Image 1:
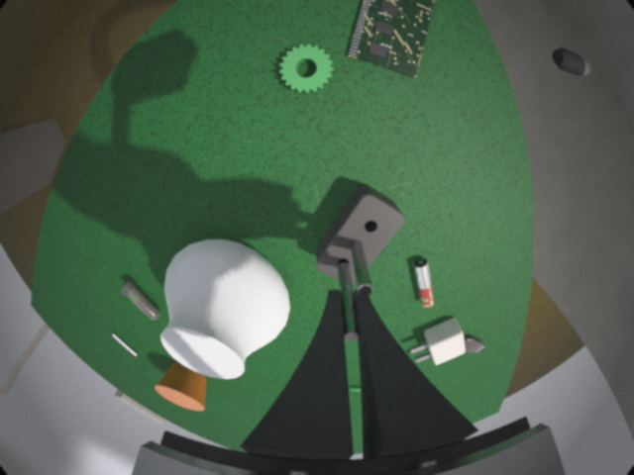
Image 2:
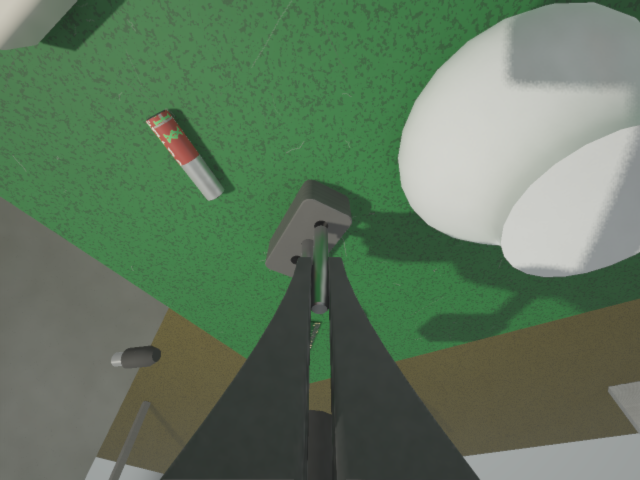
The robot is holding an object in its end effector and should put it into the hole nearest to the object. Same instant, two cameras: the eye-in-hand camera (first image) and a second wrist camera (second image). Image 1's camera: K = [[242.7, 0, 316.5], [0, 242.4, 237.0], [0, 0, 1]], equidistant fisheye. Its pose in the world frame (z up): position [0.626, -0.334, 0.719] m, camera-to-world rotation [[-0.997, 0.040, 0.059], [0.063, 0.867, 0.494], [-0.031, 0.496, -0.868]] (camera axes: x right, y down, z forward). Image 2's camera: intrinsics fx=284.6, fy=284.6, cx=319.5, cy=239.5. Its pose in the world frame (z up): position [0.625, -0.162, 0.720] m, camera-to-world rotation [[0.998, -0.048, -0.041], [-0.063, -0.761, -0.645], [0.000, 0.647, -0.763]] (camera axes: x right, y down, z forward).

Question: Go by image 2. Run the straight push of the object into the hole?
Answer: Yes. It's lined up and straight, so push it straight in.
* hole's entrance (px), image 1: [343, 263]
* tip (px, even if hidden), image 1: [343, 267]
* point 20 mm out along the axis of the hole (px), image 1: [345, 286]
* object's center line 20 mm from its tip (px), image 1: [346, 291]
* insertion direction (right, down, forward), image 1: [0.03, -0.50, 0.87]
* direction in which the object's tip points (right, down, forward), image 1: [0.02, -0.51, 0.86]
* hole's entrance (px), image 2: [321, 226]
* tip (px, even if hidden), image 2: [321, 230]
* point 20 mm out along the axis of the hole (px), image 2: [321, 252]
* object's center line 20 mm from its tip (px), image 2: [320, 257]
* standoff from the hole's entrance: 0.37 cm
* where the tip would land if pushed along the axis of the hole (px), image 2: [321, 226]
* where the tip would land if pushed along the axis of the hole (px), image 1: [343, 263]
